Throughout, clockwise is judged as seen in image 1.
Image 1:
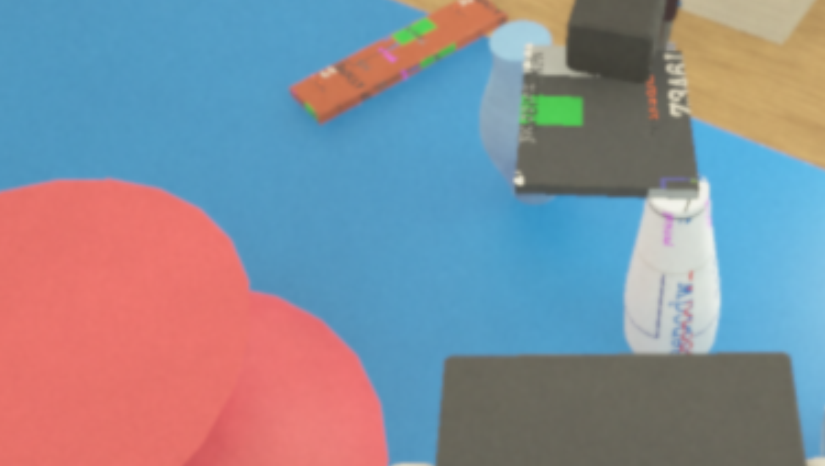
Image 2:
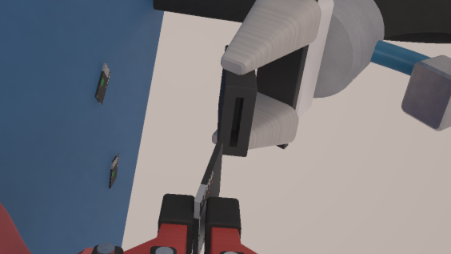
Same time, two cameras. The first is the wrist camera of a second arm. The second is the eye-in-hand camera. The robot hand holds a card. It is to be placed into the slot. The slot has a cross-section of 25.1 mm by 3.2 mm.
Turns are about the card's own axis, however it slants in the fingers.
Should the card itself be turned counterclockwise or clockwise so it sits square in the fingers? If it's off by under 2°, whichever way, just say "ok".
ok
